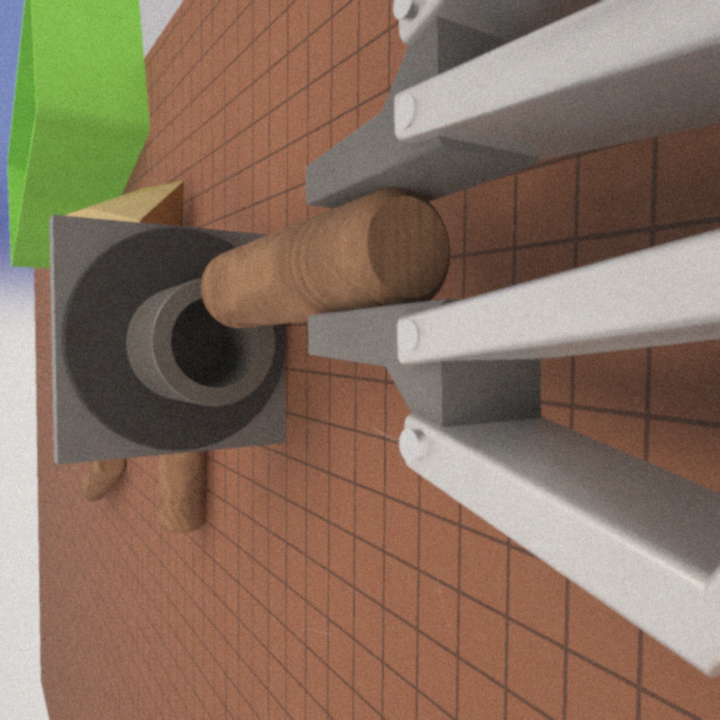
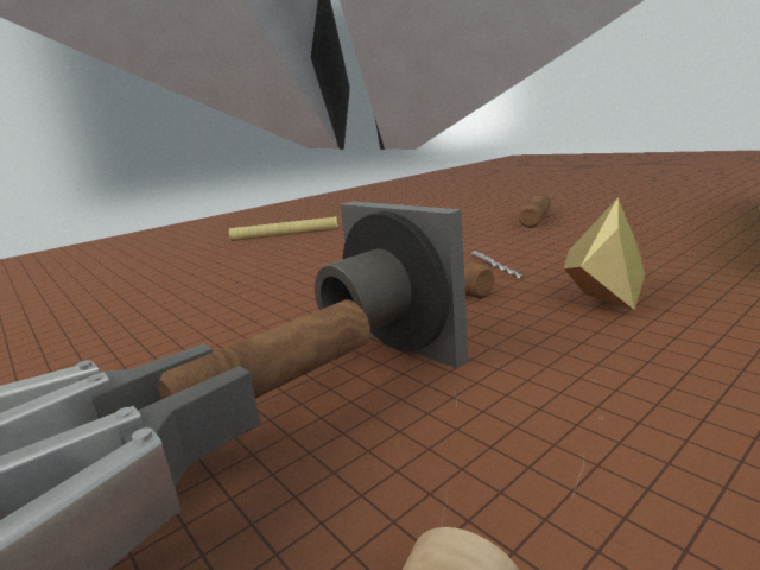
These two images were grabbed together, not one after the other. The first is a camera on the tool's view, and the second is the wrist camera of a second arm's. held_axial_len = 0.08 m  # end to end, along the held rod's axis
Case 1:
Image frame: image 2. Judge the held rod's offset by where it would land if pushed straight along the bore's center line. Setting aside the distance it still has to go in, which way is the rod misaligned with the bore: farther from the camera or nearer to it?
Nearer

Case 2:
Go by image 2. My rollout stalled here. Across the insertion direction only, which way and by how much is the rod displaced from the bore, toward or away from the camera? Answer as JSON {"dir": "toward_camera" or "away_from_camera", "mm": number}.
{"dir": "toward_camera", "mm": 10.3}

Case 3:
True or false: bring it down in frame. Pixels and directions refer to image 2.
False

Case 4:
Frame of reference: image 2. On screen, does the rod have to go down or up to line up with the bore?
Up

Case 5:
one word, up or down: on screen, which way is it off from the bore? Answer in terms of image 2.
down
